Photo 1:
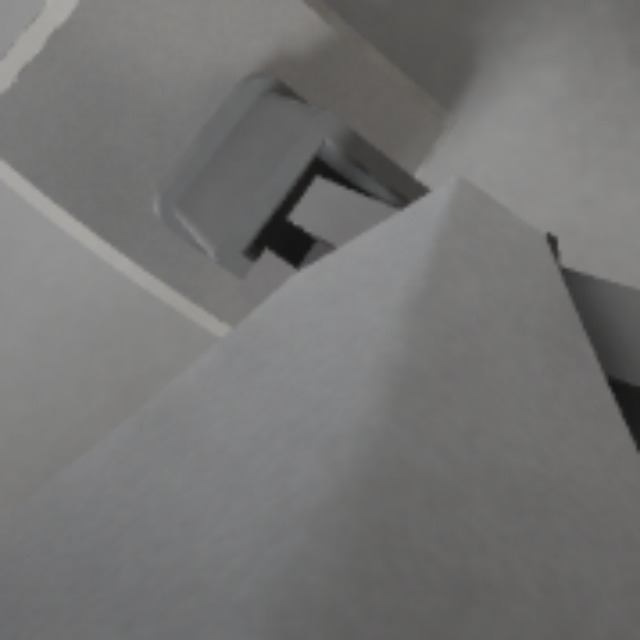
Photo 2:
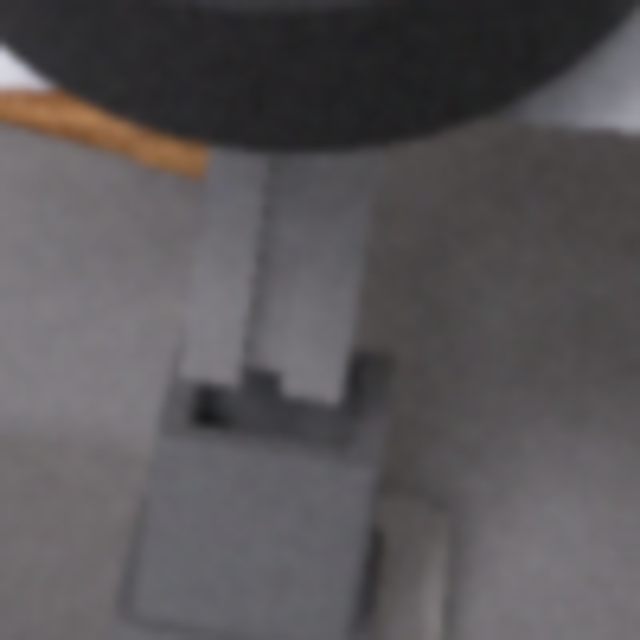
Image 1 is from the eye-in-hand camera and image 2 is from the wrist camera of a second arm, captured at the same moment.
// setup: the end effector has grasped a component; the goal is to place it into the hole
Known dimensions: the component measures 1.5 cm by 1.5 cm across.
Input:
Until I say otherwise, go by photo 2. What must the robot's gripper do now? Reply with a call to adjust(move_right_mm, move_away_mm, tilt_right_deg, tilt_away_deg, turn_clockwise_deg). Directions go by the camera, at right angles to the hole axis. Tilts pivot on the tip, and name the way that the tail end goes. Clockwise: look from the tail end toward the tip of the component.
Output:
adjust(1.8, 3.9, -1, -2, 0)
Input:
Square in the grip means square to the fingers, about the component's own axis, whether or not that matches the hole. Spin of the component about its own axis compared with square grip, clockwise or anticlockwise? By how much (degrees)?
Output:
0°
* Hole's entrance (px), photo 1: [339, 234]
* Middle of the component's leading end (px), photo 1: [331, 270]
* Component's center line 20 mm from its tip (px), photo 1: [428, 327]
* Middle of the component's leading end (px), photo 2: [266, 352]
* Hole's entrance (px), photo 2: [280, 393]
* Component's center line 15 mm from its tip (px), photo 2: [288, 207]
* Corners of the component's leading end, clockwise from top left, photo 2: [197, 303], [350, 328], [339, 403], [178, 376]
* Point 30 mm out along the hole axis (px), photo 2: [319, 110]
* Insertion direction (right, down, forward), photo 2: [-0.01, 0.88, 0.47]
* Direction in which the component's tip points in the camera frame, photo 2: [-0.03, 0.90, 0.44]
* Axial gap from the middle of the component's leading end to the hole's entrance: 6.6 mm
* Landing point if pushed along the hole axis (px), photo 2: [258, 411]
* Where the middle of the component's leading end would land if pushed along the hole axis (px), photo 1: [308, 253]
